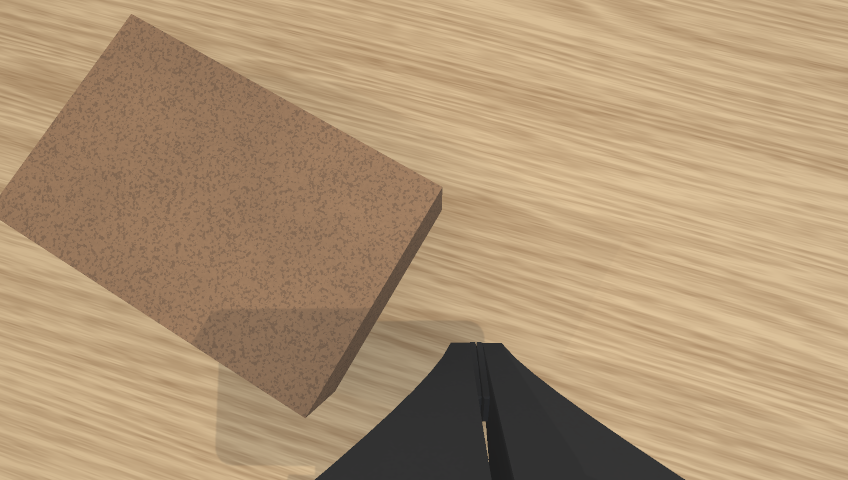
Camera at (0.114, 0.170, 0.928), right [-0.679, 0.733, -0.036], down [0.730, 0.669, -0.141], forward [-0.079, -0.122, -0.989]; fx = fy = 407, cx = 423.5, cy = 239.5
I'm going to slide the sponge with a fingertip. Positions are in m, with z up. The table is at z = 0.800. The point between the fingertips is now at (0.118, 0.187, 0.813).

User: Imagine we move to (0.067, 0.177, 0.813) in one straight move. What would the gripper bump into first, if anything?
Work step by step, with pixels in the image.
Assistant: Path of the gripper's tip: (475, 353) to (569, 192)
Height above the table: 0.013 m to 0.013 m
Nothing is in the way.
Answer: Nothing

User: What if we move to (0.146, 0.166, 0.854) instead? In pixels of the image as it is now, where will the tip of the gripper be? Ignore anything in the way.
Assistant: (301, 419)
